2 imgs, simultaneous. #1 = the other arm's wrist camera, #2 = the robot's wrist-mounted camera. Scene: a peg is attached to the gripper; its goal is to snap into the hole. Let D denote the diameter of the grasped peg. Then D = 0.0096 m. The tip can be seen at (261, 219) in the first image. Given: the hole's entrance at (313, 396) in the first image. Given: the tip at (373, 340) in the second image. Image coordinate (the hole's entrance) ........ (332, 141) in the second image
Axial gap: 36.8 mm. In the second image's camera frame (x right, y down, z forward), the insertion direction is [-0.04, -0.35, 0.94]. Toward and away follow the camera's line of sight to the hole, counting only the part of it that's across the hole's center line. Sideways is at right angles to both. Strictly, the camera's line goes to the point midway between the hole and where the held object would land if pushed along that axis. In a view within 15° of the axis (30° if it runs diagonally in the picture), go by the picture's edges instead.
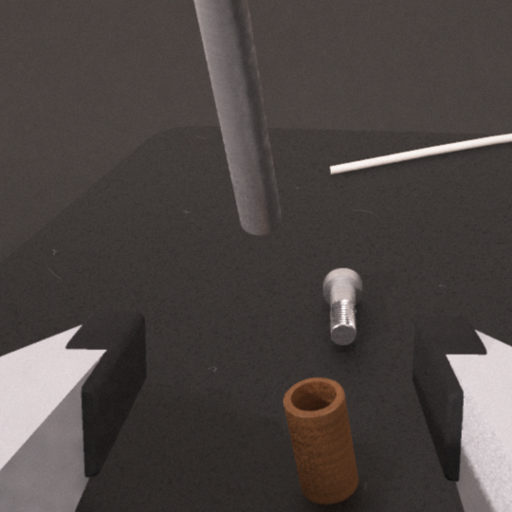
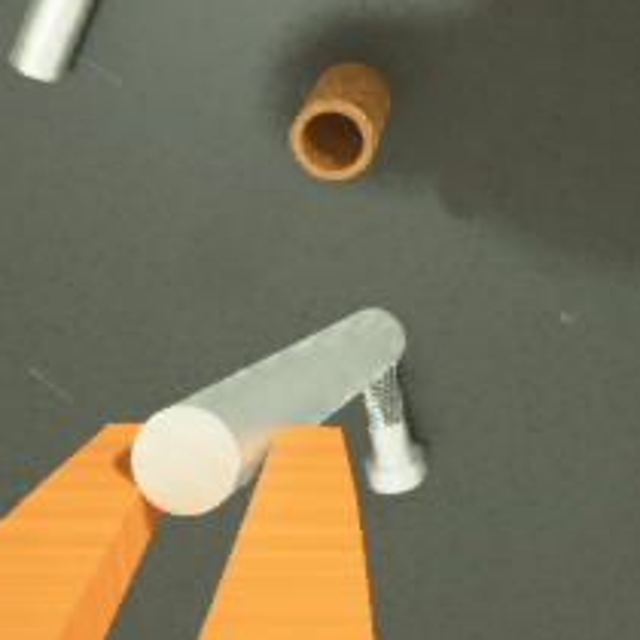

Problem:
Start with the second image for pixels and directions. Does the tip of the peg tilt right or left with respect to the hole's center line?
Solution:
right

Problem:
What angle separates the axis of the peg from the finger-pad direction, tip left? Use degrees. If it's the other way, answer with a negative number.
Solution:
-7

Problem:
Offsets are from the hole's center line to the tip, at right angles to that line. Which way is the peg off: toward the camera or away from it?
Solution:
Away from the camera, 15 mm.

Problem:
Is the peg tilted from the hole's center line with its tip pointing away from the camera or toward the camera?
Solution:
away

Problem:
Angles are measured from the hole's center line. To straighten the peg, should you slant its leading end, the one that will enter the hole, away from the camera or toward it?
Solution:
toward
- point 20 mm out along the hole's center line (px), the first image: (300, 326)
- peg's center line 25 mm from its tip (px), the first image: (246, 140)
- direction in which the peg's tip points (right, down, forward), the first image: [0.08, 0.62, 0.78]
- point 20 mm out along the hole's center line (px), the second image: (314, 179)
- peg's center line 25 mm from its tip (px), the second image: (329, 368)
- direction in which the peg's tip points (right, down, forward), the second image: [0.06, -0.04, 1.00]
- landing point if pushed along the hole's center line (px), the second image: (395, 247)
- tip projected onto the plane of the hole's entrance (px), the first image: (286, 346)
